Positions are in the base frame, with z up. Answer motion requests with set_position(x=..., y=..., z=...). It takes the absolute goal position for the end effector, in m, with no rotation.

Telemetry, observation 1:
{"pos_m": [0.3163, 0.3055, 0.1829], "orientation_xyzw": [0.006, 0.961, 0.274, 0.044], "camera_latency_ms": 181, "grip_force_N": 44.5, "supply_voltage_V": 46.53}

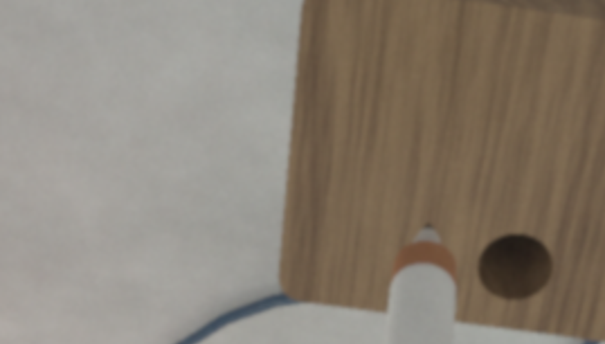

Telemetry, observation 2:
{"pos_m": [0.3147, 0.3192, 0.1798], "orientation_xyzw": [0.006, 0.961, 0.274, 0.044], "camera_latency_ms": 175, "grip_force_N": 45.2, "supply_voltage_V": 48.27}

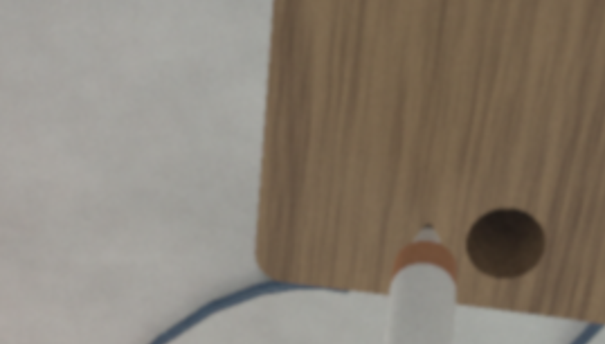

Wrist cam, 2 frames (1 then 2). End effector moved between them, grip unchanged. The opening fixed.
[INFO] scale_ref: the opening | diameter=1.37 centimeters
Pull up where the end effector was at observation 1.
[0.3163, 0.3055, 0.1829]
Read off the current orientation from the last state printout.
[0.006, 0.961, 0.274, 0.044]
